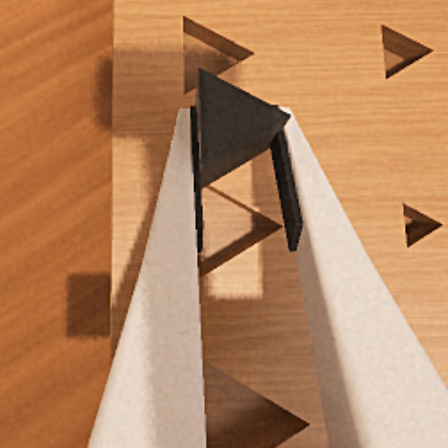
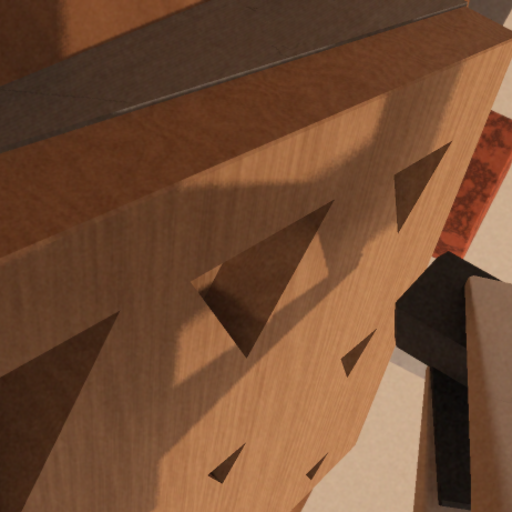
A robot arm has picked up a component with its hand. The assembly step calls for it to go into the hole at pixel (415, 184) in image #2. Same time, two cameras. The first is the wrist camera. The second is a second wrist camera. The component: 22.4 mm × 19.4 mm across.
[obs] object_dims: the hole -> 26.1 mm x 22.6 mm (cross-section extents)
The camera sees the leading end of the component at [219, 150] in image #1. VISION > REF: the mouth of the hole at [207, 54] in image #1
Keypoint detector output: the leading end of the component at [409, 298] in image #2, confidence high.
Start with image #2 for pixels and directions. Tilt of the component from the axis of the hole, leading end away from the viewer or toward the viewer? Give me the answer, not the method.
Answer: Toward
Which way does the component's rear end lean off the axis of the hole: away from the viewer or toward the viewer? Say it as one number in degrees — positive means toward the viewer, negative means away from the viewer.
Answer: -4
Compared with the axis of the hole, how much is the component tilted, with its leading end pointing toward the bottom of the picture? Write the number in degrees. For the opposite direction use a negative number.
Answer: 3
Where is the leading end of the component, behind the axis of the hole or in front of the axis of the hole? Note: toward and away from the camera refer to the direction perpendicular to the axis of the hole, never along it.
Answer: In front
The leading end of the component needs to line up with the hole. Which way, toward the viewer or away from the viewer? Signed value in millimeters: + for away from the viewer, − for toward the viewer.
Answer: 26
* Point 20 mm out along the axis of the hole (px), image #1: [211, 32]
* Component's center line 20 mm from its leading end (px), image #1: [225, 131]
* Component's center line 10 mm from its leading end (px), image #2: [453, 325]
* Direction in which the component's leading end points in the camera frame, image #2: [-0.84, -0.50, 0.19]
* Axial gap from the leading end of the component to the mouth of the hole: 21 mm
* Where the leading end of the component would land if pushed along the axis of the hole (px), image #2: [327, 243]
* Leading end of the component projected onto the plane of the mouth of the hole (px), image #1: [214, 160]
